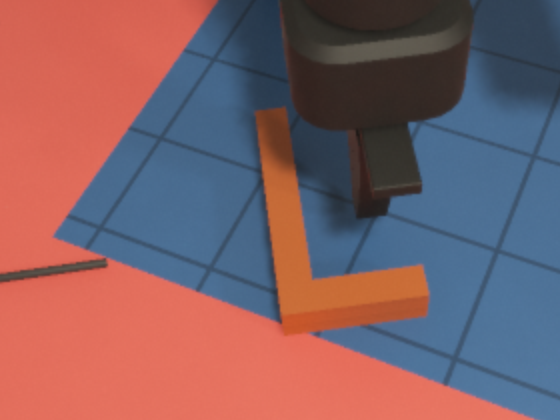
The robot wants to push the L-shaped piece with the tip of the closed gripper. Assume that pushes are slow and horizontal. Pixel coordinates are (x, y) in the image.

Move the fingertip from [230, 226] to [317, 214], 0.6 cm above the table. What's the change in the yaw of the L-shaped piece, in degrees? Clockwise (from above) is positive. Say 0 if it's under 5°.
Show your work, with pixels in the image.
In the image, it goes mostly right.
The center of mass is at [309, 238].
The push's line passes above the center of mass.
Pushing right, above the center of mass, turns it clockwise.
Answer: 17
